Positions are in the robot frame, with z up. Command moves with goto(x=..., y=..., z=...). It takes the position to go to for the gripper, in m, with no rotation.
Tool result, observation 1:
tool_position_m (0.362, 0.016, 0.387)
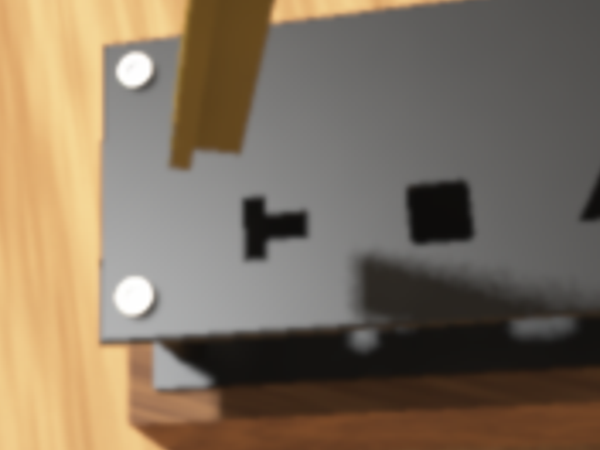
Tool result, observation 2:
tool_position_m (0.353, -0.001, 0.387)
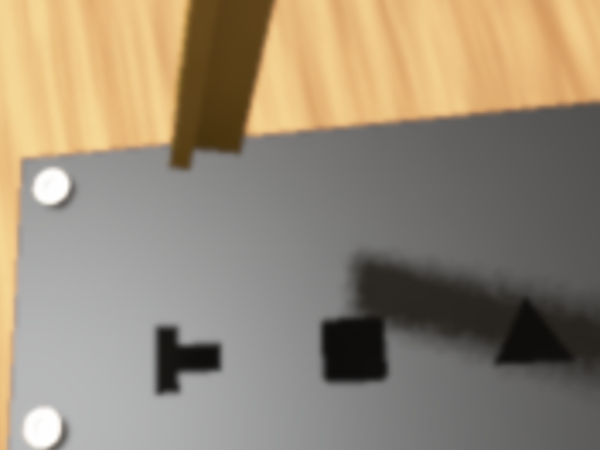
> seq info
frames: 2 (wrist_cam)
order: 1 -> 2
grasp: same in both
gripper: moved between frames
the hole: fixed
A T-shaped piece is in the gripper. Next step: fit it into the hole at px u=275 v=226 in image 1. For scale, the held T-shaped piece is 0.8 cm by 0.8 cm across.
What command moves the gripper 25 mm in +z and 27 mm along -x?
goto(x=0.326, y=-0.001, z=0.412)
